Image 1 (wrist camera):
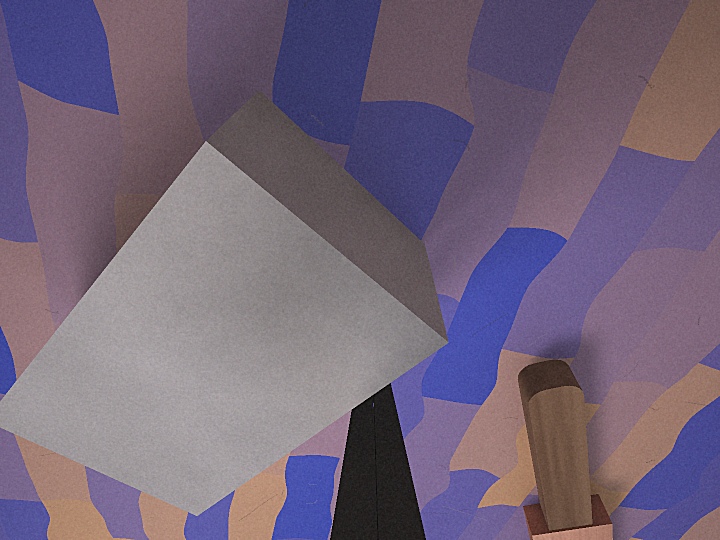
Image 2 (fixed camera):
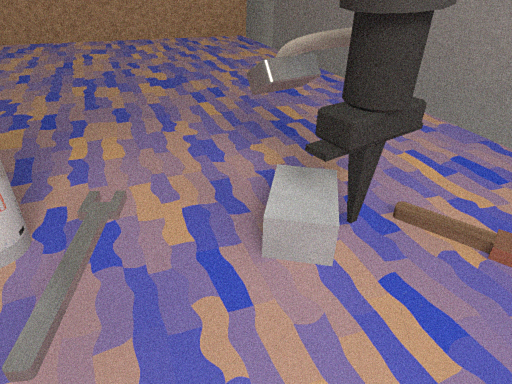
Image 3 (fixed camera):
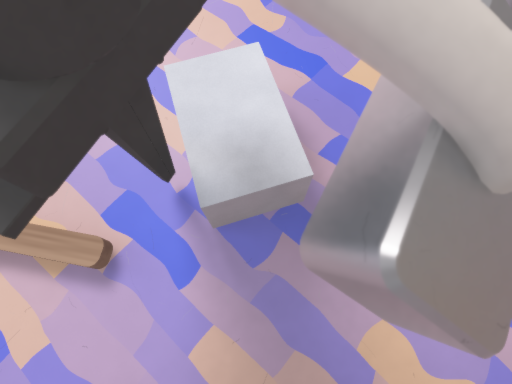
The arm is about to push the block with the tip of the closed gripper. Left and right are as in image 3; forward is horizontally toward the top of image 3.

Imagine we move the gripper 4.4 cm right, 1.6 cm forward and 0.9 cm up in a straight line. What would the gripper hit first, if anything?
The block
